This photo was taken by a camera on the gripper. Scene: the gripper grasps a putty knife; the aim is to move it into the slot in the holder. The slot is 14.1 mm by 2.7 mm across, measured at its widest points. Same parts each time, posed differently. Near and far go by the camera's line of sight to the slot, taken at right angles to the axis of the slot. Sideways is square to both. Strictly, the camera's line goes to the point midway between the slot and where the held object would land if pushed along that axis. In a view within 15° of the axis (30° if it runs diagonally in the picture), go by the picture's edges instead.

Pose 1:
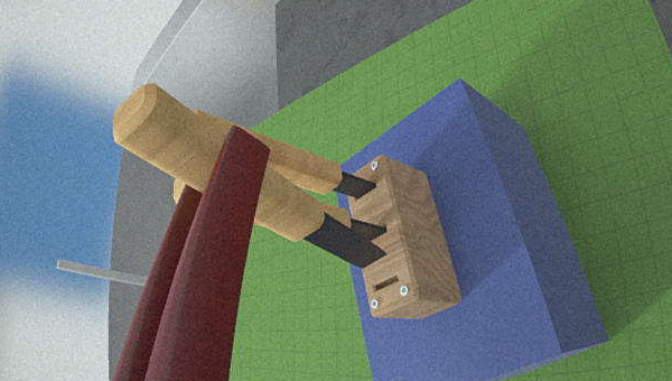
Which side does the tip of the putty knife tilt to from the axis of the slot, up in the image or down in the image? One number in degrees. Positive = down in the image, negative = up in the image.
+9
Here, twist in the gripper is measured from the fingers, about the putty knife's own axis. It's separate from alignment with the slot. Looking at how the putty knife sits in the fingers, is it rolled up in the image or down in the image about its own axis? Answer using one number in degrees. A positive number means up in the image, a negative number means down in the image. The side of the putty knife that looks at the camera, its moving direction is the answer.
+11
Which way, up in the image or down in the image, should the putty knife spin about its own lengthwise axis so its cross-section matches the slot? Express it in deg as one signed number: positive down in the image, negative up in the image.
+11
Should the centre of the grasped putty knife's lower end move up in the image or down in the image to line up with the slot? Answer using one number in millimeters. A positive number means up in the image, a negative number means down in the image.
-8.9
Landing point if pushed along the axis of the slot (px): [387, 263]
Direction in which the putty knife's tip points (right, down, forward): [0.40, 0.42, 0.81]

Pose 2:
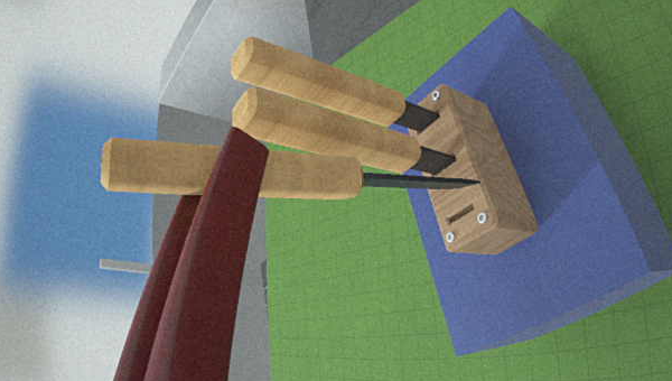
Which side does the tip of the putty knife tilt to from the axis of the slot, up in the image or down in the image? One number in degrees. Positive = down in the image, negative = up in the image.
-7
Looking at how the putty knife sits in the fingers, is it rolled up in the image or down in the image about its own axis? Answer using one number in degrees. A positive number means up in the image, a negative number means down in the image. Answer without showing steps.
-20
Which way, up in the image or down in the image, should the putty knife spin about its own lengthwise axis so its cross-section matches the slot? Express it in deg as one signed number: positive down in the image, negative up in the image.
-21
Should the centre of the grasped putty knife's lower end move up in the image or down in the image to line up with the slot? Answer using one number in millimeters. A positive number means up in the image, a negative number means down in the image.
-12.0
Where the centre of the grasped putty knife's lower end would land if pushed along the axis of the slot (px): [483, 188]
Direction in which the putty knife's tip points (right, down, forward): [0.80, 0.06, 0.60]

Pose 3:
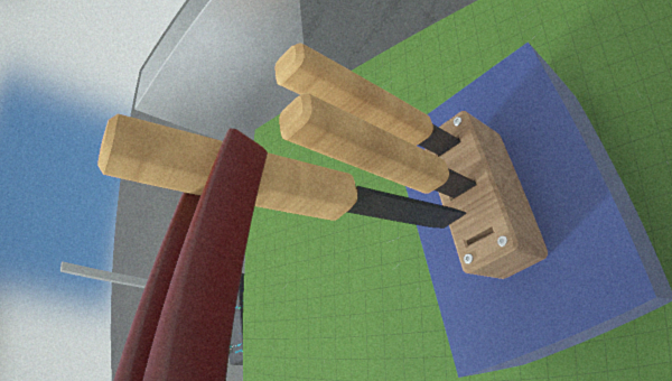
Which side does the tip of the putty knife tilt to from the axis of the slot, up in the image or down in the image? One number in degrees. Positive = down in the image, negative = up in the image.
-5
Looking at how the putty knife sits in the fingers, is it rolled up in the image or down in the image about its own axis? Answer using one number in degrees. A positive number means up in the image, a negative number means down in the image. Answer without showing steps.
0
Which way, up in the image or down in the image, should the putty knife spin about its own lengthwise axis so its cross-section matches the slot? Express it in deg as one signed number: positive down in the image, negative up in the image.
-1
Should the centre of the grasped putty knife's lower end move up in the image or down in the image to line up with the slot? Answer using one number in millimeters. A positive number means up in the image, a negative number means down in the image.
-3.2
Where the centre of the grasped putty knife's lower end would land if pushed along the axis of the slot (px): [482, 229]
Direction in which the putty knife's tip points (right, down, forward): [0.75, 0.21, 0.63]

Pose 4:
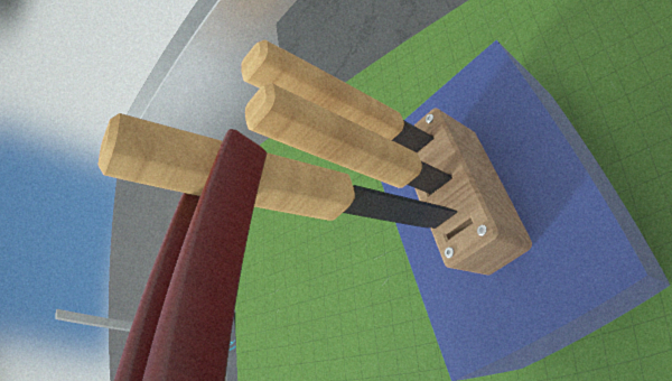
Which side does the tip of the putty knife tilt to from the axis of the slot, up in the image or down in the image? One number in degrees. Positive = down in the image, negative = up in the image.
-5
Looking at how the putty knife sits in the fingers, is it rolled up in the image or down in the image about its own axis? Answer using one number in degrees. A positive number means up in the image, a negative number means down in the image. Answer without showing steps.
+4
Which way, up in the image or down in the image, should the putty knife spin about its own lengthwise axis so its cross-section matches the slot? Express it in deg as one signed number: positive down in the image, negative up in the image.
-3
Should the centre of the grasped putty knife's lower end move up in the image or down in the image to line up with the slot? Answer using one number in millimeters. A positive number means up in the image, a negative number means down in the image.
-1.9
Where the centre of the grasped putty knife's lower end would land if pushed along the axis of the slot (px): [462, 225]
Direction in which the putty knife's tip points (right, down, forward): [0.71, 0.21, 0.67]

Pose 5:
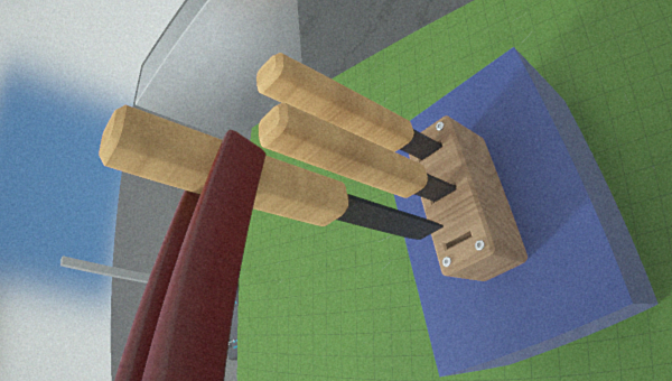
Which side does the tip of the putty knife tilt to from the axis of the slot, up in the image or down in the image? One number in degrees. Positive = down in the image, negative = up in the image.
0
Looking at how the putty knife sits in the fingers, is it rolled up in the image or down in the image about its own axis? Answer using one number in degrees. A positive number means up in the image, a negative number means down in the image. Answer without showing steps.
0
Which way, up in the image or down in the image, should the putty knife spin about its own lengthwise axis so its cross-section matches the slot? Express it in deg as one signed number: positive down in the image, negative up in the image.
0
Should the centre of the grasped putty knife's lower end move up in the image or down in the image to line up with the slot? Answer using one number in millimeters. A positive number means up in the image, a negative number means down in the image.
0.0
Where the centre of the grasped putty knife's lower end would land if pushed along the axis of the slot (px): [457, 239]
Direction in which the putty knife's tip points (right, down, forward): [0.66, 0.27, 0.70]

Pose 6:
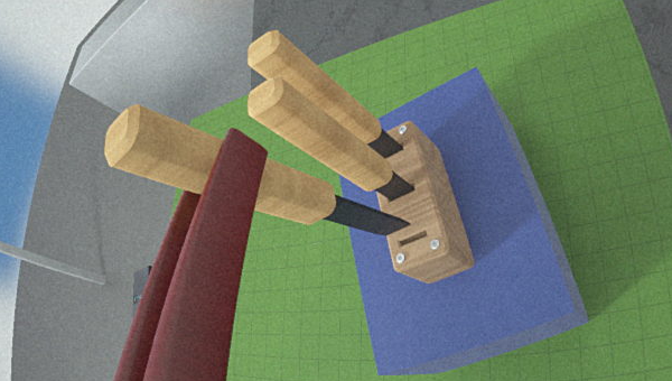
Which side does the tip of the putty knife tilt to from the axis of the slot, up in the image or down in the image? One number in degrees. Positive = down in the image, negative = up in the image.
-6
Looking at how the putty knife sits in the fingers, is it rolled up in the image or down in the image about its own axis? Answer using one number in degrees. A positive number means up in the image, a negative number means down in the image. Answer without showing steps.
-1
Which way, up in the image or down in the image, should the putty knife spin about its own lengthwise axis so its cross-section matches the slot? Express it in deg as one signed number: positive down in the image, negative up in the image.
0
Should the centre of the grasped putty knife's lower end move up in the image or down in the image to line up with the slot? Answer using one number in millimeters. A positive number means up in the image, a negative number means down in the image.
-0.2
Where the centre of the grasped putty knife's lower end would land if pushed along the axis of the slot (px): [412, 237]
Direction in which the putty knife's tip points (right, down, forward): [0.51, 0.27, 0.82]
